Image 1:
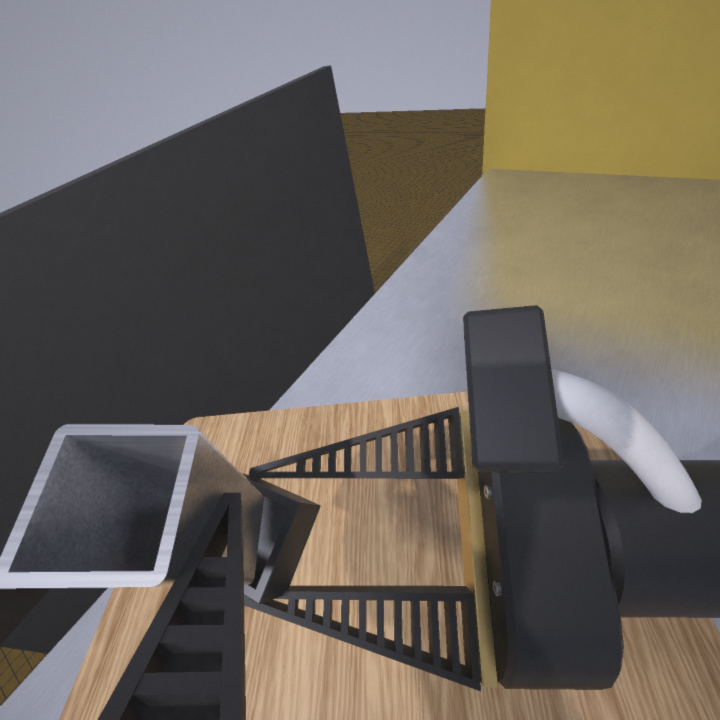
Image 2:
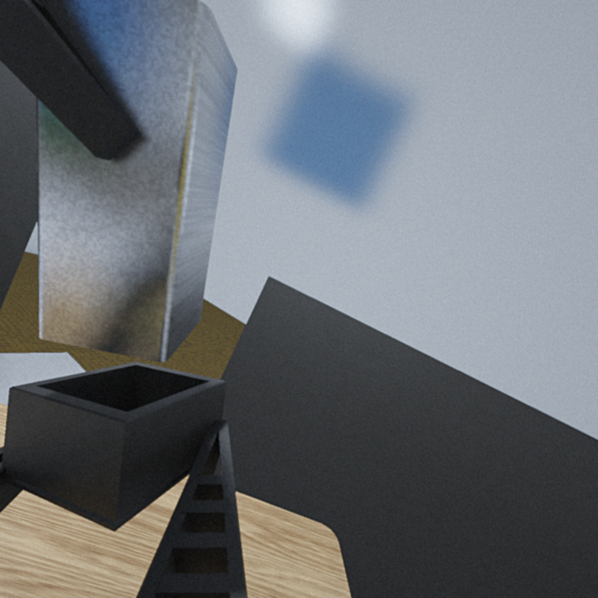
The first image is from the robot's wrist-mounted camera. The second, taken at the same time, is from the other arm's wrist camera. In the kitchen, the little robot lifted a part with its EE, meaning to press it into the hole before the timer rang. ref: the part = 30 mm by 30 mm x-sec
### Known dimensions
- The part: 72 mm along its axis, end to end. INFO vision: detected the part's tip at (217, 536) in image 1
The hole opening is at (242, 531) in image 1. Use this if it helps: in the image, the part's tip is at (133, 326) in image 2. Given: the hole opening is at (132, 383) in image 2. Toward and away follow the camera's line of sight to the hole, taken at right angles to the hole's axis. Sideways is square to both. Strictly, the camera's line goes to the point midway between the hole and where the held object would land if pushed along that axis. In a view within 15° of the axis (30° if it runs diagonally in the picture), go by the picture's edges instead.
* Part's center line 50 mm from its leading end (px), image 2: (148, 134)

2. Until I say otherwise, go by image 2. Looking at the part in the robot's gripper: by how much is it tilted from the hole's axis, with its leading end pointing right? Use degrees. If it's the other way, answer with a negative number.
1

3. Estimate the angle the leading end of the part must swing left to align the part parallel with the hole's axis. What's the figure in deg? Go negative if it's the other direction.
1
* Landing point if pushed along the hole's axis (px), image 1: (241, 535)
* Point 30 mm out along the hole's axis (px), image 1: (192, 532)

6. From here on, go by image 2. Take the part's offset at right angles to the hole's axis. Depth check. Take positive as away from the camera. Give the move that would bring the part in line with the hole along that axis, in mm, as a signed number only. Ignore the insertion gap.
-0.8

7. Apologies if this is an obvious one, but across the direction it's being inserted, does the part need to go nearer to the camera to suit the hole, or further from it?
nearer
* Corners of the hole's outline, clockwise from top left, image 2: (35, 385), (135, 364), (210, 381), (127, 412)
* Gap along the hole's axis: 15.9 mm
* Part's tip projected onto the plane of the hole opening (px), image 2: (127, 382)
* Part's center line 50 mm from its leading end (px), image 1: (155, 514)

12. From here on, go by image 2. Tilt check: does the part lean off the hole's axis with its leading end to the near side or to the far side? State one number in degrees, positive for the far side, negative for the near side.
18

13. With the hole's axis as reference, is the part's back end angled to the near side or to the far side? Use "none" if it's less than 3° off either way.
Near side
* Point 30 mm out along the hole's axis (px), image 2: (143, 277)
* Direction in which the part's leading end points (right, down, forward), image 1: [-0.04, 0.51, 0.86]

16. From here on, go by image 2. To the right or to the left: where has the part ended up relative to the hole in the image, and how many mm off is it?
To the left, 1.2 mm

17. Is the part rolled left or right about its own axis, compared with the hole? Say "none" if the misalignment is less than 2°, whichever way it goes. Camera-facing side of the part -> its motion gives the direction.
Right

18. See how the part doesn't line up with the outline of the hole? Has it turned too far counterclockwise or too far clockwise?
counterclockwise

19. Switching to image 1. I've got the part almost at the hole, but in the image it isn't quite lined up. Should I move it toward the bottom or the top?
top

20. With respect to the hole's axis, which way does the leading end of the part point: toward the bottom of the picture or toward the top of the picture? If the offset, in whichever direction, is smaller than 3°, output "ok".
Down

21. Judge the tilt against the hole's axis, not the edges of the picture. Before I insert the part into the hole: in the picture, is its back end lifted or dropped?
Lifted
